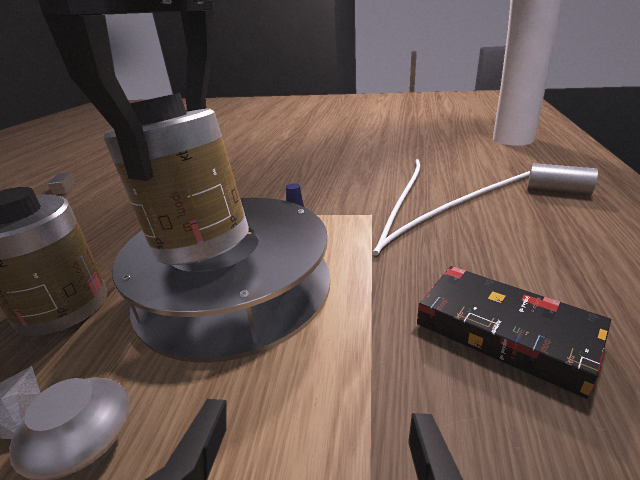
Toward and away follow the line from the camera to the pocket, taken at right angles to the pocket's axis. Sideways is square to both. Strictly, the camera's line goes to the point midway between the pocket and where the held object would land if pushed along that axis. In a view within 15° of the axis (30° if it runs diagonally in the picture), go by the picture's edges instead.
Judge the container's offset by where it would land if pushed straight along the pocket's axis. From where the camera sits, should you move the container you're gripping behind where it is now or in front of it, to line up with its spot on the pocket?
Behind
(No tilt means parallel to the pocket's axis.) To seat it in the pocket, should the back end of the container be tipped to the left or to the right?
right
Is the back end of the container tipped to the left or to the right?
left
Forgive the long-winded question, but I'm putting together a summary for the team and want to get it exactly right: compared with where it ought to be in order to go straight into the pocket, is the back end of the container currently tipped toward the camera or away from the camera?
Away
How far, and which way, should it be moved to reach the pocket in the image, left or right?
6.4 mm right
